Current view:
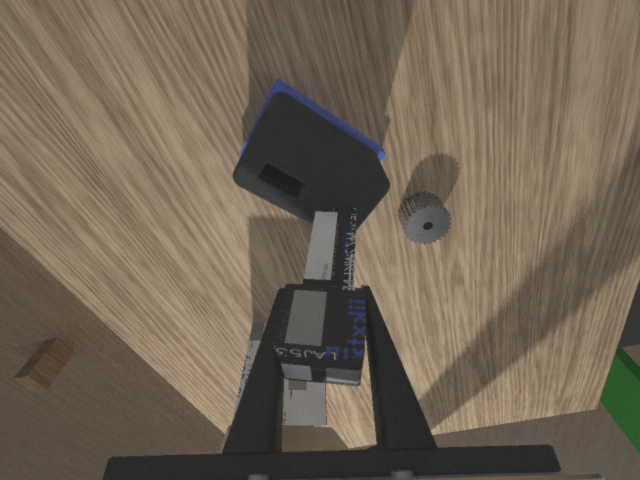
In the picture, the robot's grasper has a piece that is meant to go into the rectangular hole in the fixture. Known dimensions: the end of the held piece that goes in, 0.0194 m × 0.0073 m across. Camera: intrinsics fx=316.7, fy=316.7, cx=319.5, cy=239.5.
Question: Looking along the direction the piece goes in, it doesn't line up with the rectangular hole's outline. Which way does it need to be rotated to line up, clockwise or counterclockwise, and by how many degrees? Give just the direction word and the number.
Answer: clockwise 34
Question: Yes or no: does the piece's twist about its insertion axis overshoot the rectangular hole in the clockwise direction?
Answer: No
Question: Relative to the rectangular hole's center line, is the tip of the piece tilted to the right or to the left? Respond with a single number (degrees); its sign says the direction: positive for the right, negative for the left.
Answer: 6
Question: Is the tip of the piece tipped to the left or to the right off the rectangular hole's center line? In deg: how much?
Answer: 6° right
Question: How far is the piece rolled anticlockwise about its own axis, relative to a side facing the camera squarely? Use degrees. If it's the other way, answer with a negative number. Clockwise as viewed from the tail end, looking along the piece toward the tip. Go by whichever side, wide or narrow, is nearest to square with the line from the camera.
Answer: 5
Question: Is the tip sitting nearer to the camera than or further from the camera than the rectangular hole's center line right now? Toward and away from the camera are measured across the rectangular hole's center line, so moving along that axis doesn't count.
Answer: Further
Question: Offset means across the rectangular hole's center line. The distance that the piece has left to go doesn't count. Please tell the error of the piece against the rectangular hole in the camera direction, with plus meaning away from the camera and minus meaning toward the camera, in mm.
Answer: +13.1 mm
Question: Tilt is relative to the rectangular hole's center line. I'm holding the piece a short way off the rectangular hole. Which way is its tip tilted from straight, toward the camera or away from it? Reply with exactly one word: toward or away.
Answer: toward
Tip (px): (336,213)
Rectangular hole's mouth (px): (282,181)
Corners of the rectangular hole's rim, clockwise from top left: (266,162), (305,185), (296,198), (258,177)
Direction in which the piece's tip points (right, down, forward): [0.11, -0.71, 0.69]
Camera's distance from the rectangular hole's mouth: 15.4 cm
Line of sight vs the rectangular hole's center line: 25°
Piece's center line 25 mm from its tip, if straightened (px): (339,243)
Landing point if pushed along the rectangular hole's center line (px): (335,207)
